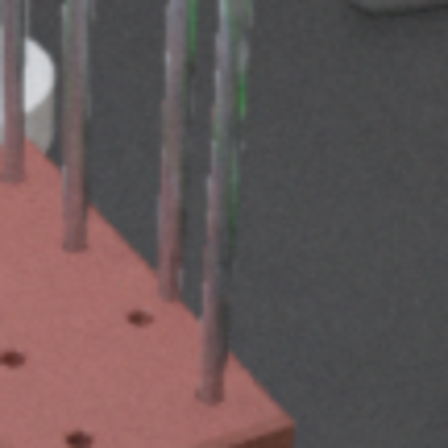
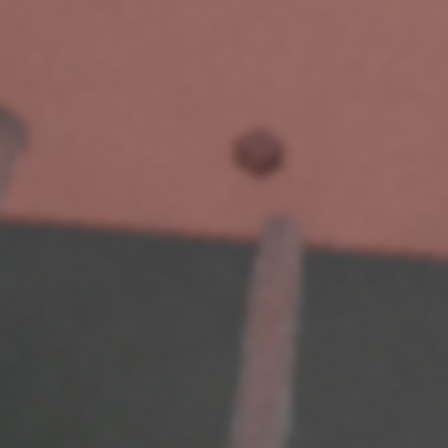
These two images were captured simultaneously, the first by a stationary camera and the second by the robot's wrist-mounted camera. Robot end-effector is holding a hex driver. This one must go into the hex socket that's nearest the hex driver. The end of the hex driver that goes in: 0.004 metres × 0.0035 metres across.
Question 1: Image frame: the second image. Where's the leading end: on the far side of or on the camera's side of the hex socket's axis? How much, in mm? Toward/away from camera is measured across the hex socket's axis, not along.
far side, 6.3 mm

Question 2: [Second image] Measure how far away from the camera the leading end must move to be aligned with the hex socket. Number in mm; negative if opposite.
-6.3

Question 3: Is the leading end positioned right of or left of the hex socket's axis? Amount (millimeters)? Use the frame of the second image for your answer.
right, 2.7 mm

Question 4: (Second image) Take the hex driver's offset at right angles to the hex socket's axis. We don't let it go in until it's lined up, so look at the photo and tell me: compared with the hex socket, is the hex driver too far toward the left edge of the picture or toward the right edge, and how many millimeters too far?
Toward the right edge, 2.7 mm

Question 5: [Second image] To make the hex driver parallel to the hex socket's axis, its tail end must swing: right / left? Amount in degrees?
0°

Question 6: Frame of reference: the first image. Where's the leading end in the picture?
(169, 295)

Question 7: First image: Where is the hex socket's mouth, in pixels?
(140, 316)

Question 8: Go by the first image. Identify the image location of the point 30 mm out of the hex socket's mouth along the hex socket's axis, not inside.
(147, 152)

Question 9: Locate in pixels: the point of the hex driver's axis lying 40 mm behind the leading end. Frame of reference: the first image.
(179, 74)

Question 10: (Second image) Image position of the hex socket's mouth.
(258, 158)

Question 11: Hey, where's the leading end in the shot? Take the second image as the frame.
(281, 231)

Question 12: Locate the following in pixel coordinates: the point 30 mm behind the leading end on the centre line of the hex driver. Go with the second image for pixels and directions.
(262, 409)

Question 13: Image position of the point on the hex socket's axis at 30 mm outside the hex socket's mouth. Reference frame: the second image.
(235, 328)

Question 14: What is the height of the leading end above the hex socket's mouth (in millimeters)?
0.1 mm

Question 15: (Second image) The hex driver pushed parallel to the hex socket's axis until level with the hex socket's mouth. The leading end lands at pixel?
(281, 231)

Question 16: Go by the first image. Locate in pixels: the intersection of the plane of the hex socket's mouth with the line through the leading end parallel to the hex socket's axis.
(169, 296)
